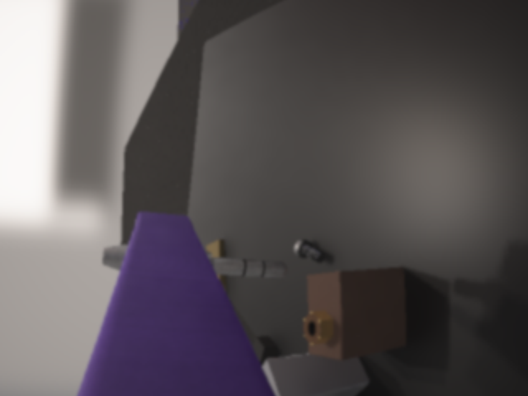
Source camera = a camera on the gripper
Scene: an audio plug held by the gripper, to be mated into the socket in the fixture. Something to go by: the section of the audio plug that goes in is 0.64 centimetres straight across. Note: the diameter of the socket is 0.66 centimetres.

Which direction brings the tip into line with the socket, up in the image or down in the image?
down
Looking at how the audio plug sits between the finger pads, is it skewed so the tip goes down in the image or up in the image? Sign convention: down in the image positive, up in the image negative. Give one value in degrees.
0
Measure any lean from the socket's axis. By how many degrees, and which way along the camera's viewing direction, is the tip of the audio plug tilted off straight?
8° toward the camera
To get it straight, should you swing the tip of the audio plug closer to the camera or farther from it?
farther
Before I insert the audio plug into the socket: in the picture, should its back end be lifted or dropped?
Dropped
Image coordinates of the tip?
(284, 270)
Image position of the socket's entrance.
(311, 328)
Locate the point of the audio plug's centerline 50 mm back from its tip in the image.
(156, 261)
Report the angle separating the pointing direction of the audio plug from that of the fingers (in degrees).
90°
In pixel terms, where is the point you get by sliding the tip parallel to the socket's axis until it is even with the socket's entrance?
(312, 268)
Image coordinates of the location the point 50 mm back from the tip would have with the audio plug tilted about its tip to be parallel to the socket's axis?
(157, 271)
